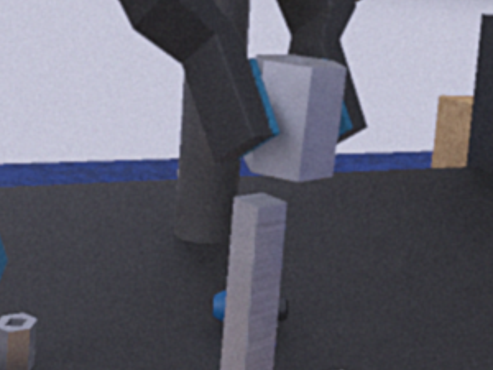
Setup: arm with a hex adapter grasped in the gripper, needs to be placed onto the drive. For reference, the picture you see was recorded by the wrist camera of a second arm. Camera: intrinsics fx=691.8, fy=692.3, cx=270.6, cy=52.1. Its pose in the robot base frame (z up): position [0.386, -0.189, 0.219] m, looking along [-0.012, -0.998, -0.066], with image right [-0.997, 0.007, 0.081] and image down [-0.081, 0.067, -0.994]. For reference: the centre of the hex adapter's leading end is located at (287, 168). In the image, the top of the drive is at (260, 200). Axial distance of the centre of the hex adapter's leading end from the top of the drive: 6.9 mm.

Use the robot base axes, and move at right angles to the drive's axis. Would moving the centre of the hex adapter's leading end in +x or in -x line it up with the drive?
+x
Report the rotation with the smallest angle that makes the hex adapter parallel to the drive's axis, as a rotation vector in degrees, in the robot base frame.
[2, 2, 0]
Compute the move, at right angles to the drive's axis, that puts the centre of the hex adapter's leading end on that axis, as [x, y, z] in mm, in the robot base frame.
[6.0, 6.0, 0.0]
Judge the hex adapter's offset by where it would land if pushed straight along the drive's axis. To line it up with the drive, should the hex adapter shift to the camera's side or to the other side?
the camera's side
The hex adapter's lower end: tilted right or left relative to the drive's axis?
Left
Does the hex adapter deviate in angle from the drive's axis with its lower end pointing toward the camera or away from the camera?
Away
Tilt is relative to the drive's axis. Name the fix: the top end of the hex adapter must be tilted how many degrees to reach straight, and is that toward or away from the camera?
2 degrees away from the camera
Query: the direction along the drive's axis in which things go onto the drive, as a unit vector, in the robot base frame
[0.00, 0.00, -1.00]
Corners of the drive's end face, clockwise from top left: (233, 197), (263, 192), (288, 203), (257, 208)
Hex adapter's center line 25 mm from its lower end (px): (299, 69)
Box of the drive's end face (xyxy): [233, 192, 288, 208]
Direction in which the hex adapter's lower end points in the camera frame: [-0.12, 0.99, 0.10]
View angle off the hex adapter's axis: 75 degrees
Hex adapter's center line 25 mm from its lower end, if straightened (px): (295, 68)
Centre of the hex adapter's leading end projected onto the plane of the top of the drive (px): (284, 195)
